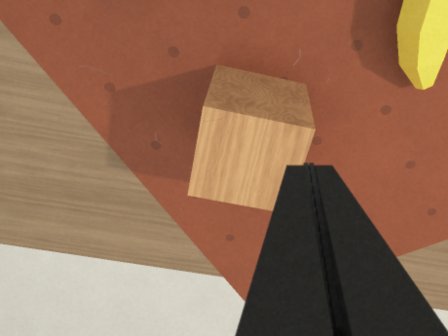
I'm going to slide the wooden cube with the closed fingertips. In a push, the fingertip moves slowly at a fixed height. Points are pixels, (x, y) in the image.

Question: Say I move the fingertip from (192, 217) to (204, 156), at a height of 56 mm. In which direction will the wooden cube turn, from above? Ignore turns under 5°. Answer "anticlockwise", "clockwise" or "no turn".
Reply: clockwise
